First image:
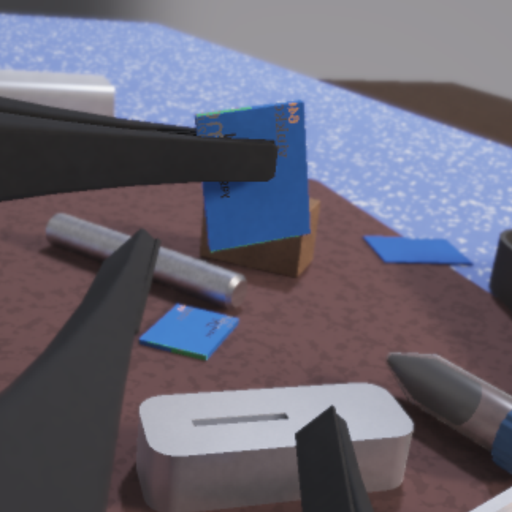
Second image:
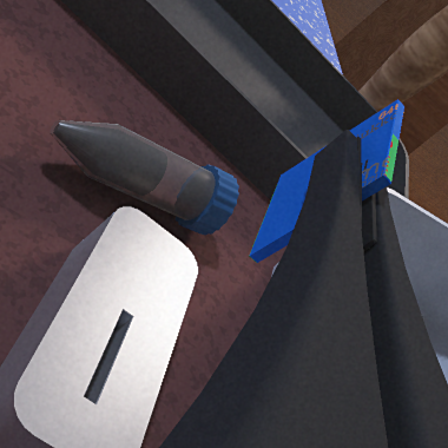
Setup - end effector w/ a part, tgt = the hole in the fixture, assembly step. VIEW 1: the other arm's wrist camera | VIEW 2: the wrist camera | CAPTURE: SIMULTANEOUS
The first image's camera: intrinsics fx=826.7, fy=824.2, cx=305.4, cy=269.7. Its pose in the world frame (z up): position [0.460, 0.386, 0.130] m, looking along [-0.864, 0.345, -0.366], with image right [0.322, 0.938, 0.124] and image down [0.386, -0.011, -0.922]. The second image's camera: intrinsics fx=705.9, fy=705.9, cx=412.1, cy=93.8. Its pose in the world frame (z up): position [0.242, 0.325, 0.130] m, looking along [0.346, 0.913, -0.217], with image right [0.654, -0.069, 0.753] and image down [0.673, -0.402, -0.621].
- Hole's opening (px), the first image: (241, 419)
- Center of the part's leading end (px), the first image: (260, 241)
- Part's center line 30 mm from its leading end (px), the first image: (250, 116)
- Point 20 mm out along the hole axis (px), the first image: (248, 349)
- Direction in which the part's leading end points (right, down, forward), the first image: [0.05, 0.89, 0.46]
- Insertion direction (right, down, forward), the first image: [-0.12, 0.92, 0.37]
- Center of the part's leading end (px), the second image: (269, 216)
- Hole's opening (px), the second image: (110, 353)
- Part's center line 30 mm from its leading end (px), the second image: (386, 143)
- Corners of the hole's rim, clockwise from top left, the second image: (123, 309), (133, 316), (96, 403), (84, 396)
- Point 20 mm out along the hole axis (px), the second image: (175, 300)
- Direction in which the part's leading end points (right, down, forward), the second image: [-0.78, 0.50, 0.37]
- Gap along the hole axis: 48 mm
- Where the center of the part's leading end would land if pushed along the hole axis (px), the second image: (107, 349)
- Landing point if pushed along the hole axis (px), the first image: (240, 417)
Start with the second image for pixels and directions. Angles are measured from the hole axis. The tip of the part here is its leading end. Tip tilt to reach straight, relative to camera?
9° toward the camera.
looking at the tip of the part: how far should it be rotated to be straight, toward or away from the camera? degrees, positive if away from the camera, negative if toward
-9°
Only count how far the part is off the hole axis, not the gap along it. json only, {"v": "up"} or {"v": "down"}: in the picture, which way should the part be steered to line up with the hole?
{"v": "down"}
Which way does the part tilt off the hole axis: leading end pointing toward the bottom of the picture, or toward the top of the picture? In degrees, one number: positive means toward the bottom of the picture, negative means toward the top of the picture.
-6
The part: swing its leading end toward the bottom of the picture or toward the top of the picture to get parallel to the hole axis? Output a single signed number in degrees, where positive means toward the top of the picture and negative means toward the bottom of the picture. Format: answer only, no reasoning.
-6
